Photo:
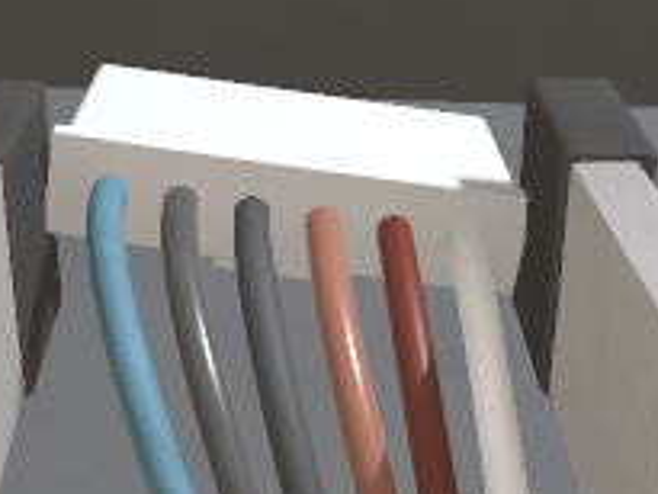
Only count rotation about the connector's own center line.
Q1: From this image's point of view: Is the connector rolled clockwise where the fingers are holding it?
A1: yes

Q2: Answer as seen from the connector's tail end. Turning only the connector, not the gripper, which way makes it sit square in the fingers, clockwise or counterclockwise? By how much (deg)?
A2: 8° counterclockwise

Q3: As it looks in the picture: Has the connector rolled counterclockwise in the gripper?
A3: no

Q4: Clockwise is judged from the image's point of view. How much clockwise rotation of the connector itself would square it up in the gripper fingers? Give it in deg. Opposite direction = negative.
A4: -8
